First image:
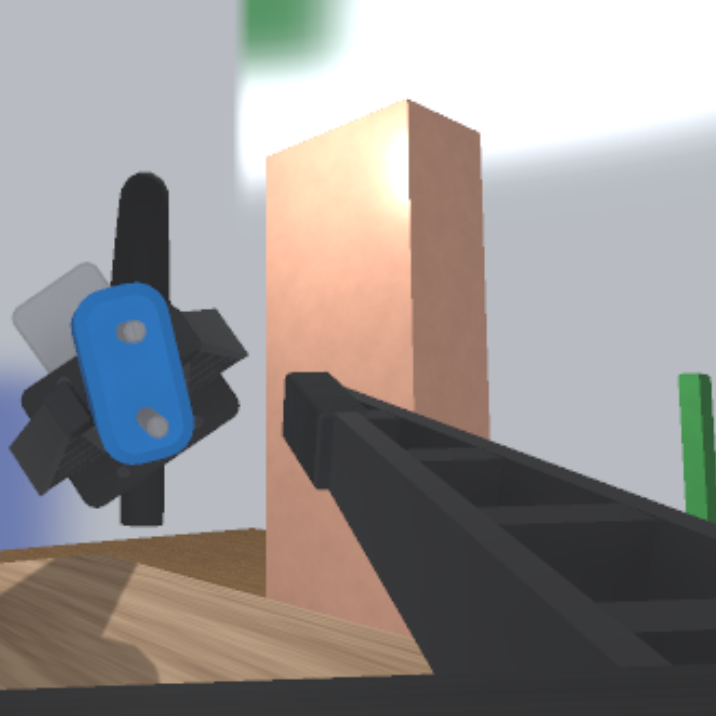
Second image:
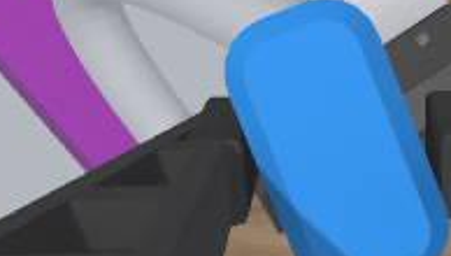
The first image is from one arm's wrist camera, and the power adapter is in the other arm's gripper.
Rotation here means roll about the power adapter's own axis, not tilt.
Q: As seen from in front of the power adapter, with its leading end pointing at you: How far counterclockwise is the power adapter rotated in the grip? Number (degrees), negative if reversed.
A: -20
